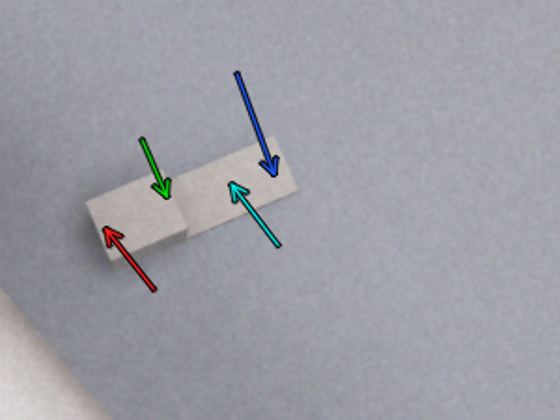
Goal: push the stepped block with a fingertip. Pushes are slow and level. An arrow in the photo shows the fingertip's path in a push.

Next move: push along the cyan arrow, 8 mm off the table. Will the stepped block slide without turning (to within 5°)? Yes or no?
No

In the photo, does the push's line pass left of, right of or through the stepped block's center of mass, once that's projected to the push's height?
Right of it

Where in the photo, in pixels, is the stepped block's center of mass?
[159, 213]

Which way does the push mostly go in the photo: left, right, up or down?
up

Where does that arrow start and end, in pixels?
From [278, 245] to [231, 184]
